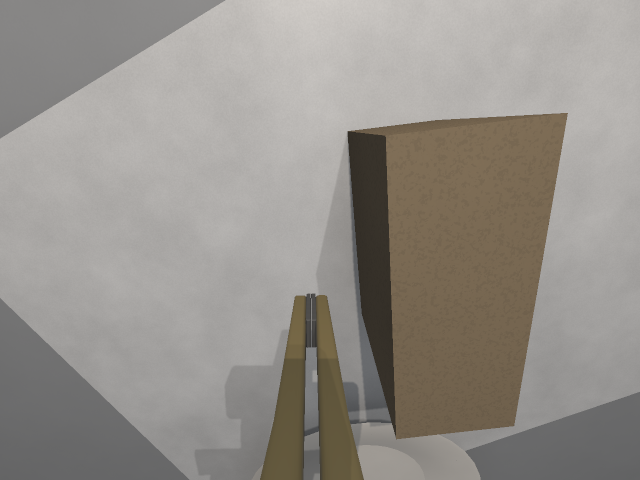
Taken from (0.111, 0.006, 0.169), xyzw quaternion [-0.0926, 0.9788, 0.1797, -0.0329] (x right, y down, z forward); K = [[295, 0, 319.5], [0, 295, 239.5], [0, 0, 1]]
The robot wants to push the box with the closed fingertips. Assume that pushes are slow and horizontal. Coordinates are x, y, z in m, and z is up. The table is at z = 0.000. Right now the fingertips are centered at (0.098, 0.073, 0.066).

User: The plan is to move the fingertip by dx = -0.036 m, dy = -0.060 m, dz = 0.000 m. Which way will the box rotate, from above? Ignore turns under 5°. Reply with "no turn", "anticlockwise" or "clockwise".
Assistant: clockwise

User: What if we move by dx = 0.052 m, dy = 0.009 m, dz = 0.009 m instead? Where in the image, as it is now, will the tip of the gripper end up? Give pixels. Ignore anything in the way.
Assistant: (171, 320)

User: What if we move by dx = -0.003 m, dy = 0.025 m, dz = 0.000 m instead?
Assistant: (306, 354)

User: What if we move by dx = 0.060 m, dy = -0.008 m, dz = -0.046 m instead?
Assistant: (202, 226)

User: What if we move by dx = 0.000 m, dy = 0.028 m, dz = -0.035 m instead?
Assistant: (301, 313)

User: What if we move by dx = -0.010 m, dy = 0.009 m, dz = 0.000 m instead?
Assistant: (329, 327)

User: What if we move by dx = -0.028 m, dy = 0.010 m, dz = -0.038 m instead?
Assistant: (356, 289)

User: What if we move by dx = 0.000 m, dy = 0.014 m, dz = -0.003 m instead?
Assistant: (305, 329)

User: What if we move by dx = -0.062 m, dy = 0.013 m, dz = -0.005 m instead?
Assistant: (438, 343)
